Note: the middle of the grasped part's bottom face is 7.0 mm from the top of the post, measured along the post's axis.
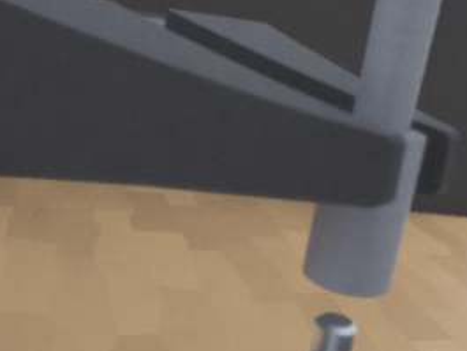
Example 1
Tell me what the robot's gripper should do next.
It's lined up and straight, so push it straight on.
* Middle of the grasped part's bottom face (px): [345, 279]
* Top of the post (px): [336, 319]
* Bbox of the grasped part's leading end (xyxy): [301, 261, 389, 298]
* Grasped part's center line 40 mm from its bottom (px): [403, 24]
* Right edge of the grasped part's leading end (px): [389, 289]
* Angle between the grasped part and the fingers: 92 degrees
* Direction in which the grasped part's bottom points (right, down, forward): [-0.19, 0.96, 0.22]
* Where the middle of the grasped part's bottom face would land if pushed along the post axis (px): [336, 319]
